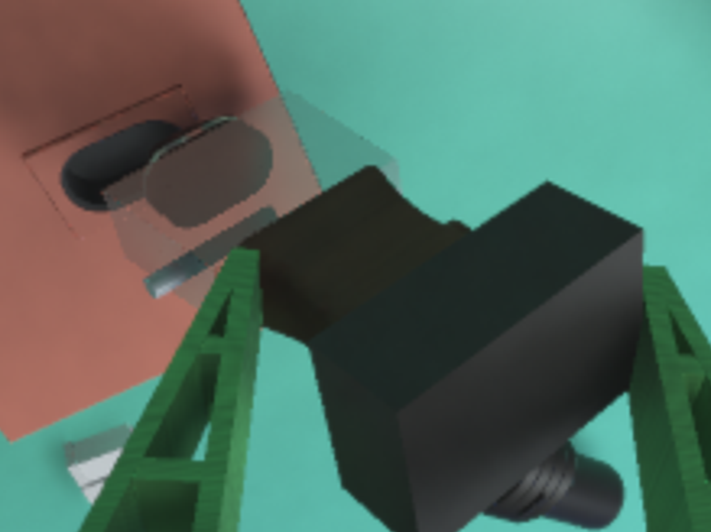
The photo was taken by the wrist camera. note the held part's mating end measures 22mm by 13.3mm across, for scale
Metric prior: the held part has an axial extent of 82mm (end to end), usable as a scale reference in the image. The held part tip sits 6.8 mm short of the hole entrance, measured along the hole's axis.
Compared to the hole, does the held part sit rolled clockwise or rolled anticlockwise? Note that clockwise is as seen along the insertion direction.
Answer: clockwise
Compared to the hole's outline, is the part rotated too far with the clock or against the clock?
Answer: with
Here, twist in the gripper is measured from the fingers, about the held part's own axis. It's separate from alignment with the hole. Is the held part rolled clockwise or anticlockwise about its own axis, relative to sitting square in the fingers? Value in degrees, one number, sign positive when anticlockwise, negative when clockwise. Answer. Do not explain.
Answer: +13
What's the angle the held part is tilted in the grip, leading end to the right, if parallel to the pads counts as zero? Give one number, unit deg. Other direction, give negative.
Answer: -41
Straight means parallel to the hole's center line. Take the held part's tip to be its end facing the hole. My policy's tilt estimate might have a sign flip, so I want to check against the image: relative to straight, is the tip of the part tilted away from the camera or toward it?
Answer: The tip is tilted away from the camera.
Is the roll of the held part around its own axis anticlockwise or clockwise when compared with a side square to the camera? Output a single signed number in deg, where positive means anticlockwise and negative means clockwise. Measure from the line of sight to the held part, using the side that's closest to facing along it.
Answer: -33
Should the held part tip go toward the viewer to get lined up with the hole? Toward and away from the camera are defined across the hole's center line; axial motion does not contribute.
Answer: no
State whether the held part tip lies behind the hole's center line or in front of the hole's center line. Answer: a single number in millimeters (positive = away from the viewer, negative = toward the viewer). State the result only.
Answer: -4.8
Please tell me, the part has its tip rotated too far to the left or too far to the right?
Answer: Too far to the left.
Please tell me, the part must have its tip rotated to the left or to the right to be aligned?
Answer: To the right.
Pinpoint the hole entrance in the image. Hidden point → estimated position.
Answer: (128, 167)
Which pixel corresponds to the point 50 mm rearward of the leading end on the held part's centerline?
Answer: (367, 279)
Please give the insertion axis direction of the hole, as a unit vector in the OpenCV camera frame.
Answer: [-0.30, -0.61, 0.73]
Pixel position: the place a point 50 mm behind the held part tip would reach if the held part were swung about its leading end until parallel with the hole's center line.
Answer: (249, 356)
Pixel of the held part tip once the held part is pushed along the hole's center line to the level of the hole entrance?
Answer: (175, 131)
